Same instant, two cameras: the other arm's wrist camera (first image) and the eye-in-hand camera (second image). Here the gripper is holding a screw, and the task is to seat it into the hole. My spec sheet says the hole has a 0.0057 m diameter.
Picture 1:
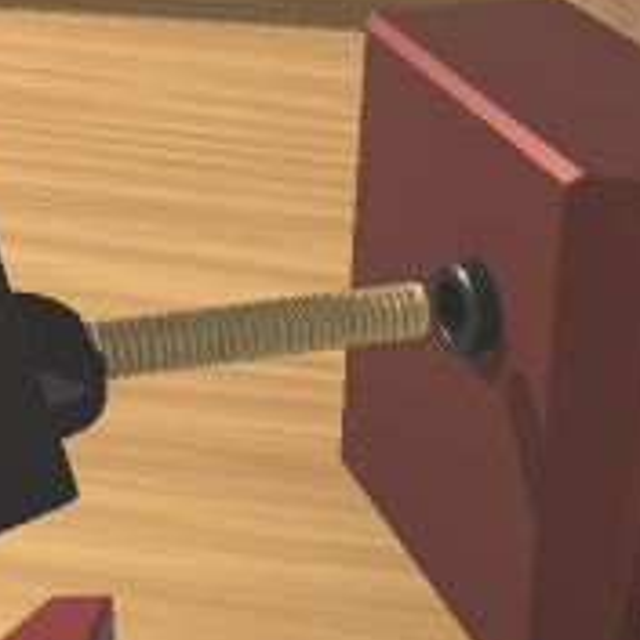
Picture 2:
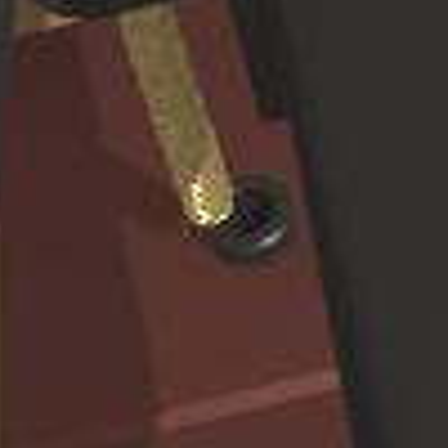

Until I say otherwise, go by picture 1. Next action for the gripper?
Tilt the screw's back end 2 deg down in the image, pivoting on its tip. Move the screw 1 mm down in the image and 4 mm away from the camera. Then guide it straight in.
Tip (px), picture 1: (417, 309)
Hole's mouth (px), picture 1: (450, 311)
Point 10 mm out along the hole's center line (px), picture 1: (348, 329)
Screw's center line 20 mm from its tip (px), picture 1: (193, 339)
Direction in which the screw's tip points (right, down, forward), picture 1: [0.91, -0.13, 0.40]
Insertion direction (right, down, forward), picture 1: [0.91, -0.17, 0.38]
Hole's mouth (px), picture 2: (247, 209)
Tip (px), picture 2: (209, 204)
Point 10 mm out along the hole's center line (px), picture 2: (224, 139)
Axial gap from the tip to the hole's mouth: 5 mm
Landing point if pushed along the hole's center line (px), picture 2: (221, 239)
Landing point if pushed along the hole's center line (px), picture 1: (469, 300)
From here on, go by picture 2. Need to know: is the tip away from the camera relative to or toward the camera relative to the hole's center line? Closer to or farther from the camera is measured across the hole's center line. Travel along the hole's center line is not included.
Toward
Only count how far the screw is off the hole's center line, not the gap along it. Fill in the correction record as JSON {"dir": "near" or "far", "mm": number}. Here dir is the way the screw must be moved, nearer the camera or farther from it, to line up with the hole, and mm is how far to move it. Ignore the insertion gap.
{"dir": "far", "mm": 2}
